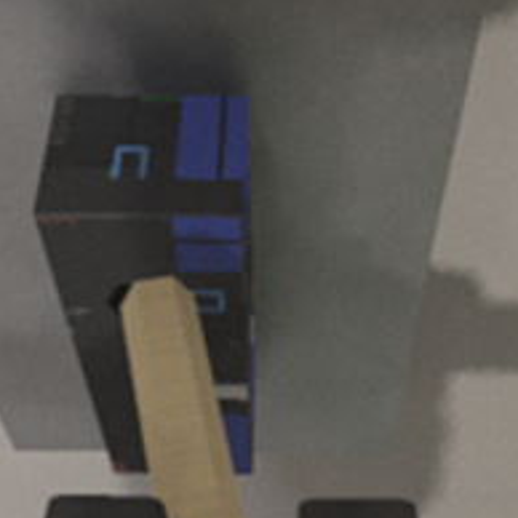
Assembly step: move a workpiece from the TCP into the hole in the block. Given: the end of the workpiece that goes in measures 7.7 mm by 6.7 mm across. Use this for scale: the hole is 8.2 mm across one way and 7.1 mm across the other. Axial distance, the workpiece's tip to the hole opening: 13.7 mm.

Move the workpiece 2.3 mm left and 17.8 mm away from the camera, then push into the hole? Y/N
No. Swing the workpiece's tail end 13° left and 3° away from the camera, pivoting on its leading end. Then make that move, and slide it straight in.
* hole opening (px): (136, 303)
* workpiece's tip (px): (156, 298)
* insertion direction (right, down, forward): [0.02, -0.87, 0.49]
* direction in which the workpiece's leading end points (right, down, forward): [-0.21, -0.84, 0.50]
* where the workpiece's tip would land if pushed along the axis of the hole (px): (165, 205)
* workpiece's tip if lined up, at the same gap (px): (126, 389)
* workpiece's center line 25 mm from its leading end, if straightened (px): (135, 505)
